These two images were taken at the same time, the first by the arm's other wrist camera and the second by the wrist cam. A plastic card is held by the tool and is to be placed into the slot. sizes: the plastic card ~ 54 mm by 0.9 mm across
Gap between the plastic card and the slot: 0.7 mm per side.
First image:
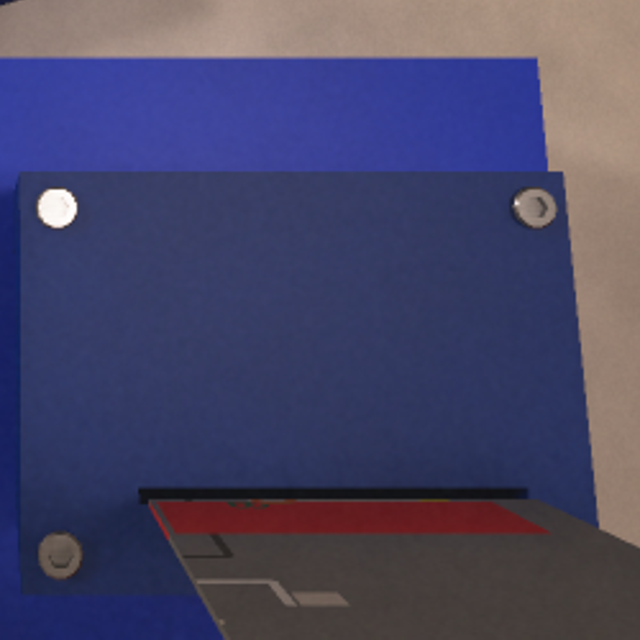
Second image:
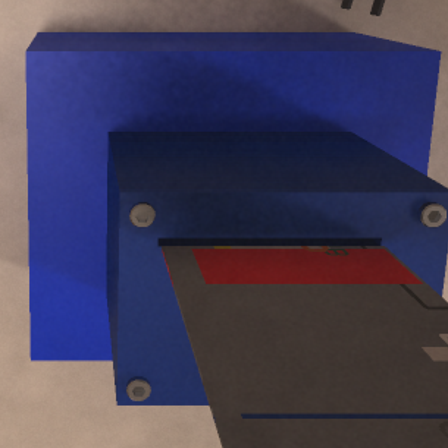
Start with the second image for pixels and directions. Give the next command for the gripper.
It's lined up and straight, so push it straight in.
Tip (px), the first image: [342, 502]
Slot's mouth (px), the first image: [333, 495]
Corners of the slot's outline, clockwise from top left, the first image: [139, 487], [527, 487], [528, 504], [139, 504]
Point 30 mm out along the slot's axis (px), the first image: [411, 554]
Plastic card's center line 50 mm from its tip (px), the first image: [504, 624]
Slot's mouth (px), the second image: [269, 242]
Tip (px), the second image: [272, 247]
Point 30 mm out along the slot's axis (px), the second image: [314, 305]
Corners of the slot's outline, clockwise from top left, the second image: [158, 237], [381, 237], [380, 246], [157, 246]
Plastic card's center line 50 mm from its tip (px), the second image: [365, 378]
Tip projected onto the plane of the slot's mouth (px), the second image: [268, 241]
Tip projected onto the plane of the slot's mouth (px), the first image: [335, 496]
